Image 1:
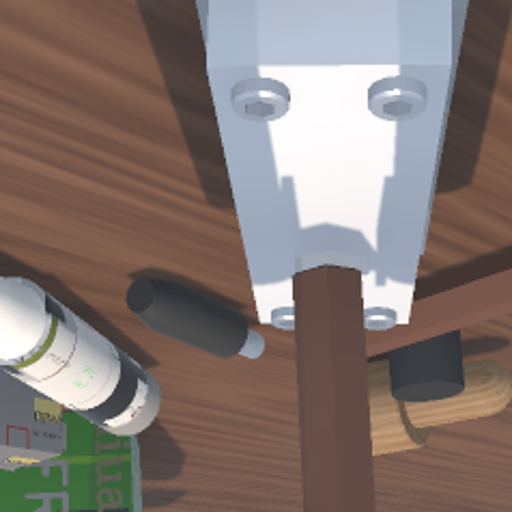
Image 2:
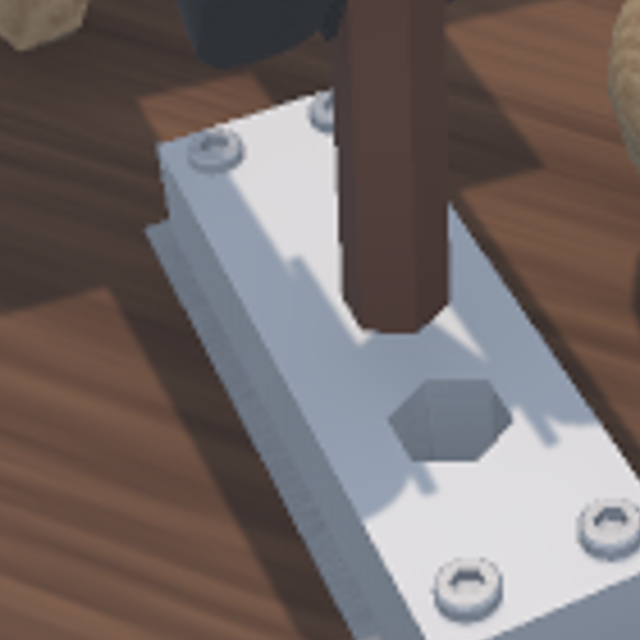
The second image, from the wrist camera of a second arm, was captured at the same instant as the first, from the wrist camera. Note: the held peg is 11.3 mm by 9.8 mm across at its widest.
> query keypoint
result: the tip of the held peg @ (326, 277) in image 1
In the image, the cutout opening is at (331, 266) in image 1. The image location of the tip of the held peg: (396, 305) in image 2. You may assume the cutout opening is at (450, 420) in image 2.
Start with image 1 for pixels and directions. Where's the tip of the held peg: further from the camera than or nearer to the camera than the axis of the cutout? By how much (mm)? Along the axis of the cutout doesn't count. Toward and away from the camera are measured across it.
12 mm nearer
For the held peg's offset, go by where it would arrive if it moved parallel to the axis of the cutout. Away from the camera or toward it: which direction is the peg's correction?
Away from the camera.
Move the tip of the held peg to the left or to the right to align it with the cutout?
right
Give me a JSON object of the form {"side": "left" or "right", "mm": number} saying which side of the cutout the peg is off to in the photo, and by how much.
{"side": "left", "mm": 1}
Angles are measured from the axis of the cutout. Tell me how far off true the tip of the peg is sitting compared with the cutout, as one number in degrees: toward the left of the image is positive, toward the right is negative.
4°
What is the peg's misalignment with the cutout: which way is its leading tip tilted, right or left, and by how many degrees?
Left, 4 degrees
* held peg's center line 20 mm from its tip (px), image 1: (334, 412)
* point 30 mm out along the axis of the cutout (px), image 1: (328, 457)
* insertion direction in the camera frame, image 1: [0.03, -0.99, 0.15]
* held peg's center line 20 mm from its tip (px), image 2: (391, 152)
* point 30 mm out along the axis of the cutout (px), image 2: (428, 197)
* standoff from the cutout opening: 6 mm
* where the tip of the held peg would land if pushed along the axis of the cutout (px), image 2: (401, 348)
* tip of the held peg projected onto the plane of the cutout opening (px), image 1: (327, 235)
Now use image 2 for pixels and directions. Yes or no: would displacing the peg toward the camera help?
Yes
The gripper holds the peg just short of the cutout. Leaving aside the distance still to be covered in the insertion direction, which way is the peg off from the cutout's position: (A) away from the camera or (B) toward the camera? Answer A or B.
A
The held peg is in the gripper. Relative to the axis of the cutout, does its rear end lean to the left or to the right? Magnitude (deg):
4 degrees right
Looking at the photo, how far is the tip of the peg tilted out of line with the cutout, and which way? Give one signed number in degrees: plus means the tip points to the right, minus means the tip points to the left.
-4°
